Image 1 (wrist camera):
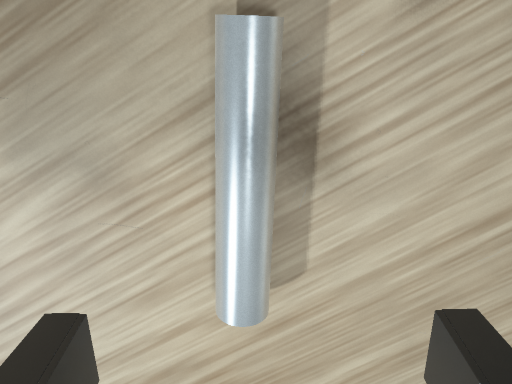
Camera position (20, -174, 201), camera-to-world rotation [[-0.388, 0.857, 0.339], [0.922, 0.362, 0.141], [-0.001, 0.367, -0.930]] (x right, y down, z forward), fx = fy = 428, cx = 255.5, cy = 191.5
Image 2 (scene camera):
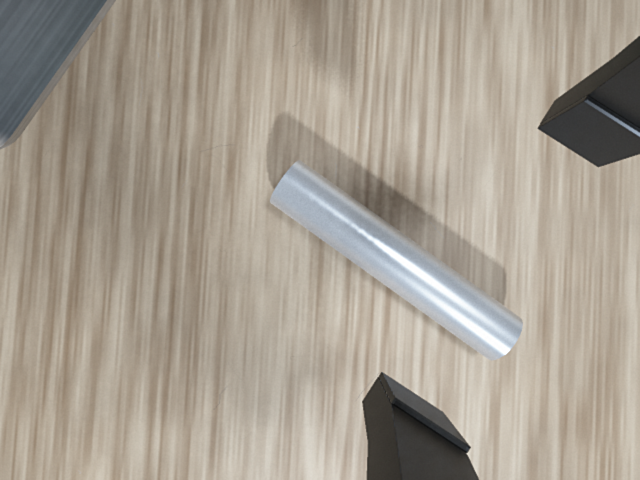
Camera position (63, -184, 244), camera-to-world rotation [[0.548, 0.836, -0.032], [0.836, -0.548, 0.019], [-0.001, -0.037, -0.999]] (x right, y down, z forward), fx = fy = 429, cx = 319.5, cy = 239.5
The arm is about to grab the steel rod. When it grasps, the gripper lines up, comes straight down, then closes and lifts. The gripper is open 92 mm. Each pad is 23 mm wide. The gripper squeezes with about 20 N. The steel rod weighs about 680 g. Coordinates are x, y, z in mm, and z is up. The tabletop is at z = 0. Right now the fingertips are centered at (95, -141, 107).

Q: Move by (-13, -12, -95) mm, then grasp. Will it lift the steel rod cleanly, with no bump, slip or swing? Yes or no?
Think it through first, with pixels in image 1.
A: Open fingertips: (147, 176) and (344, 174)
Their height above the table: 13 mm
Way in: clear.
The fingers overlap it by 15 mm from their tips.
Width at the pads: 28 mm
Once gripped, the pads press on it head-on.
Weight: about 680 g
Center of mass: (245, 182), 3 mm horizontally from the middle of where it's gripped
The pads can hold that.
Answer: Yes
